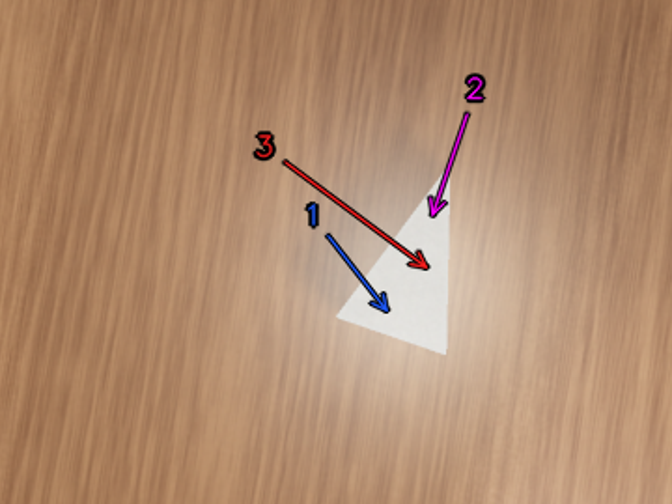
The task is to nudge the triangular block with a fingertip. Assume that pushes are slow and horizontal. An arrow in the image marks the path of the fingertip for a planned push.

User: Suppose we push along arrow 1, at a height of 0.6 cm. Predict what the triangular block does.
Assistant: It slides, and turns counterclockwise by about 35° (seen from above).
